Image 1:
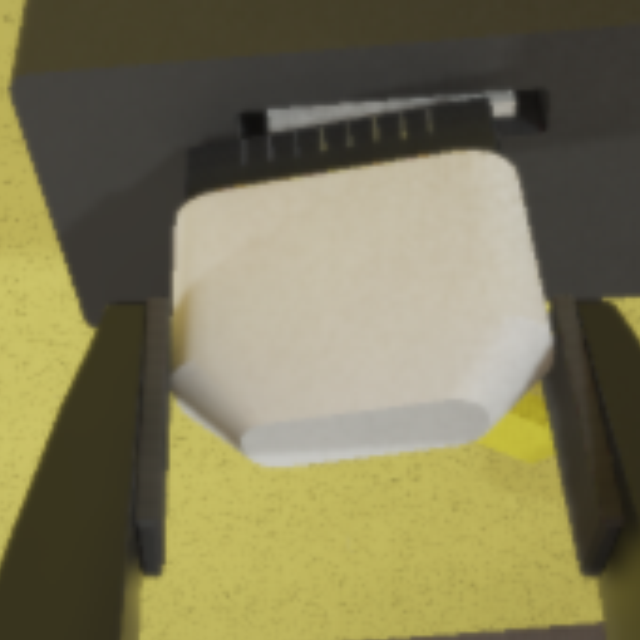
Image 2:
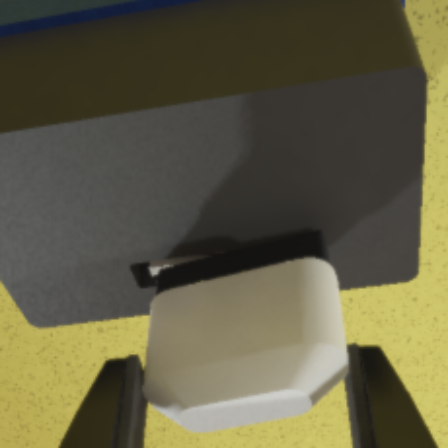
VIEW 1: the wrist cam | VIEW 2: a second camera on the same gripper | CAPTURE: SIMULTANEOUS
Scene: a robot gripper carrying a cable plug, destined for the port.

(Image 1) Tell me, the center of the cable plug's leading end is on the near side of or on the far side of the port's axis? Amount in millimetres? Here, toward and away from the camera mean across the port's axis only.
far side, 1.0 mm

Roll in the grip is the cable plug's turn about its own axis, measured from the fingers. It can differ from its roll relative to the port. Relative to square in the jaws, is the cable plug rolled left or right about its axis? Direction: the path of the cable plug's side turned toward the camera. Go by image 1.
left

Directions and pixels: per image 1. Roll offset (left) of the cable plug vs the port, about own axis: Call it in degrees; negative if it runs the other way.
8
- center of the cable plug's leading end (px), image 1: [340, 141]
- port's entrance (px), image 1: [391, 123]
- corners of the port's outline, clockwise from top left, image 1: [234, 112], [550, 88], [546, 133], [241, 156]
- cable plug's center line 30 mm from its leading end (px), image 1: [360, 391]
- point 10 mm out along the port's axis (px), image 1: [400, 196]
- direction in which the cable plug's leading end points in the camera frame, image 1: [0.00, -0.69, 0.73]
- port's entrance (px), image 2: [215, 266]
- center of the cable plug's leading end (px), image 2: [242, 261]
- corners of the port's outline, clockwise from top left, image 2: [128, 264], [297, 241], [300, 267], [139, 288]
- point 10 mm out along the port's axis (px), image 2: [214, 304]
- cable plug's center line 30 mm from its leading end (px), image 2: [243, 390]
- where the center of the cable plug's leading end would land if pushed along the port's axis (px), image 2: [242, 257]
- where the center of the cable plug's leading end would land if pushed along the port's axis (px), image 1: [339, 134]
